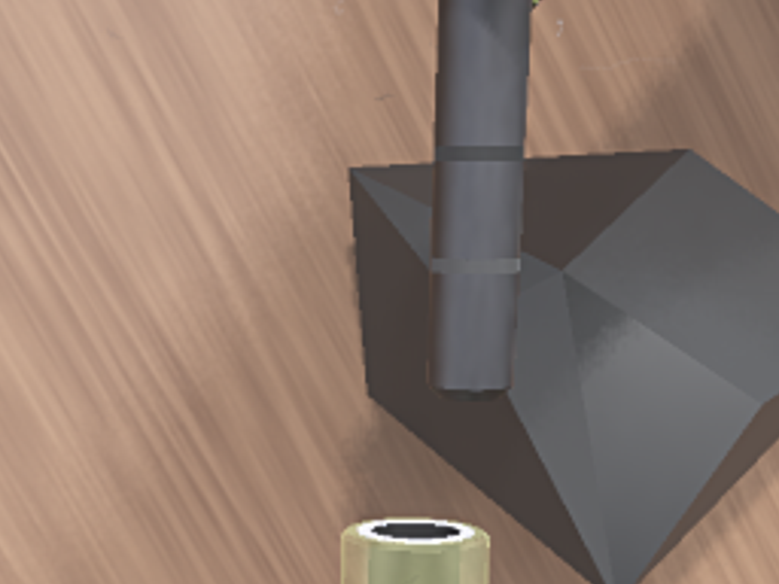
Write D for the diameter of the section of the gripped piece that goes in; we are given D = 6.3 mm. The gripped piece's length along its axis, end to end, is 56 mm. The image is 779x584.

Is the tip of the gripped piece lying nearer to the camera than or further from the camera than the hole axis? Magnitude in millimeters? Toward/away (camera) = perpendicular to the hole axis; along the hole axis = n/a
further, 1.6 mm
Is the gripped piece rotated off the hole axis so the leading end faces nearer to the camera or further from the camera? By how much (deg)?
further, 2.4 degrees
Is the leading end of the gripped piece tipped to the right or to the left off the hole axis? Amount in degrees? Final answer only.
left, 0.2 degrees
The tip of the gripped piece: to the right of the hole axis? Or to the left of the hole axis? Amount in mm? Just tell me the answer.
right, 3.6 mm
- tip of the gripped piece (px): (469, 397)
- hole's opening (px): (415, 531)
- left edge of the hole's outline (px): (369, 529)
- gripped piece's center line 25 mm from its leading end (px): (483, 32)
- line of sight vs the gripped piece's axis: 81.8 degrees
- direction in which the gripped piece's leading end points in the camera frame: [0.00, 0.96, 0.27]
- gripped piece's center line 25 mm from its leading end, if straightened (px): (482, 34)
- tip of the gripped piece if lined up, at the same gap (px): (419, 398)
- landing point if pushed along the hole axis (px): (464, 528)
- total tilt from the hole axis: 2.4 degrees
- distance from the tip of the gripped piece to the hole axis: 4.0 mm
